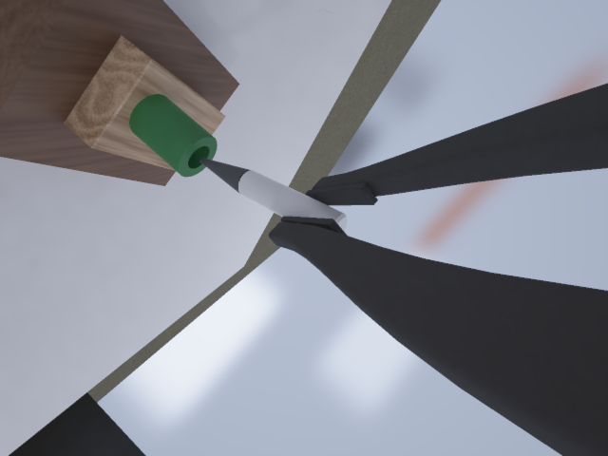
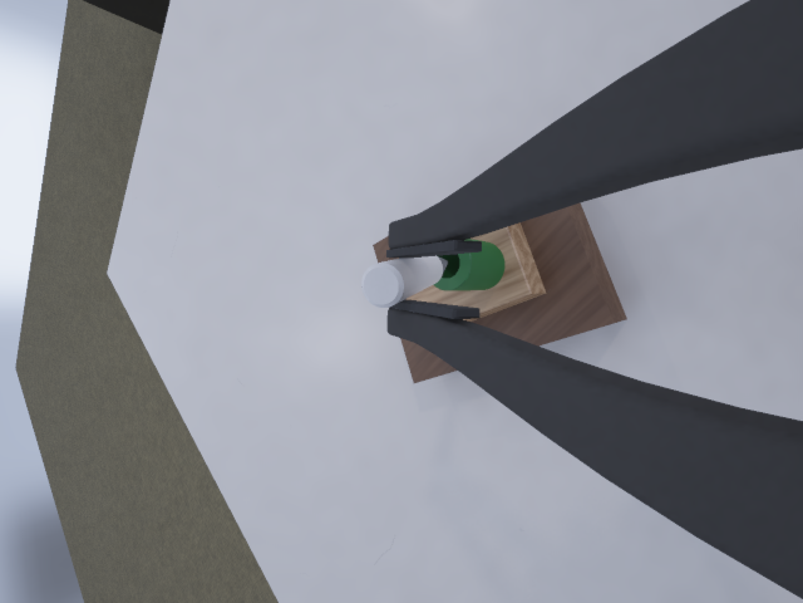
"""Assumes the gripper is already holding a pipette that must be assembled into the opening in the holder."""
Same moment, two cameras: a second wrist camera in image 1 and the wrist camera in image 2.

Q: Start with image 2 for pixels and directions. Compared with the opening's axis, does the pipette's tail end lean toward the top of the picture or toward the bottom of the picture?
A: Down

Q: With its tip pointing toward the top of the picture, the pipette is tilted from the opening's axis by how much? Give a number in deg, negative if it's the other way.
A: 5

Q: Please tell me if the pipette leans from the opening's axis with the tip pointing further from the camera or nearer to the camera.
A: Further

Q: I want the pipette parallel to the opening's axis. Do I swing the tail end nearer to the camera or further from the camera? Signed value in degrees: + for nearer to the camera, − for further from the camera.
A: -21

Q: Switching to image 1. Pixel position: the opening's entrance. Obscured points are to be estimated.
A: (199, 157)

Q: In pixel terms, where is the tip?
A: (201, 159)

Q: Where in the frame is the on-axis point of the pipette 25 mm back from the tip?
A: (242, 180)

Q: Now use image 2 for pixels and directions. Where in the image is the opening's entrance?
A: (446, 263)

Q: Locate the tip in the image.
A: (445, 262)

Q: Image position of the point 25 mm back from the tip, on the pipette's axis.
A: (429, 268)

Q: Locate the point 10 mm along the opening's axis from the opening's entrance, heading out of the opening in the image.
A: (432, 262)

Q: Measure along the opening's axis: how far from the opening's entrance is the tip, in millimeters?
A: 2 mm

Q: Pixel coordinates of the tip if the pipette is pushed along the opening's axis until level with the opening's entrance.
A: (447, 262)

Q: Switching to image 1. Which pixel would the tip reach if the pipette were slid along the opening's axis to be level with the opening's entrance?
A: (198, 157)

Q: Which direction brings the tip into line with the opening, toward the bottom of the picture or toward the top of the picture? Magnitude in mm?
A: 0 mm
